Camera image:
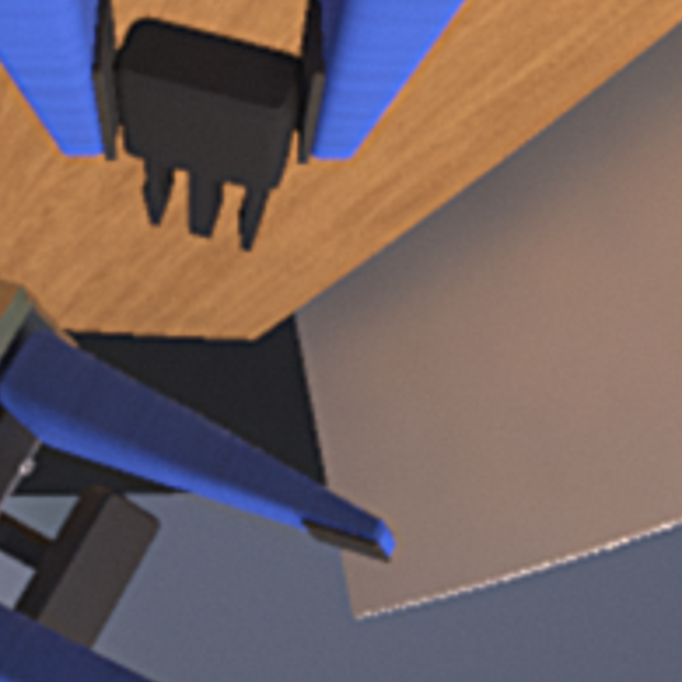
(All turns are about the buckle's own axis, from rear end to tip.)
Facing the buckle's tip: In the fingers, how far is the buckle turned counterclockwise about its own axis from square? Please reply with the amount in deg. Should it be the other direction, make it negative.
16

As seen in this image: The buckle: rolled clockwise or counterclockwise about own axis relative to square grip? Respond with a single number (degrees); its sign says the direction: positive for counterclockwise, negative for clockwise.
-16

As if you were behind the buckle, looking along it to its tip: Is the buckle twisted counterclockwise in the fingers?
no
